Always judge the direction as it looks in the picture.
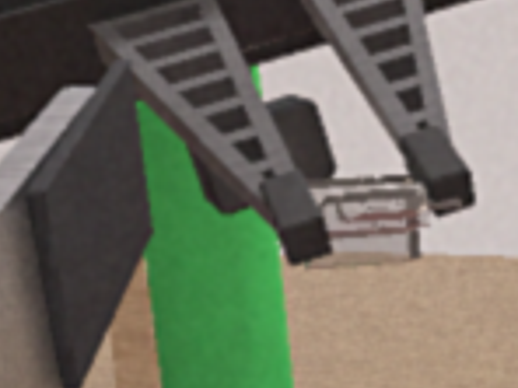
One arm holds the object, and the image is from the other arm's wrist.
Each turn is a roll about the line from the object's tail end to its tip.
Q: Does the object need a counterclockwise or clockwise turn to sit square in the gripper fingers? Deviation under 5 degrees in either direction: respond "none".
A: counterclockwise
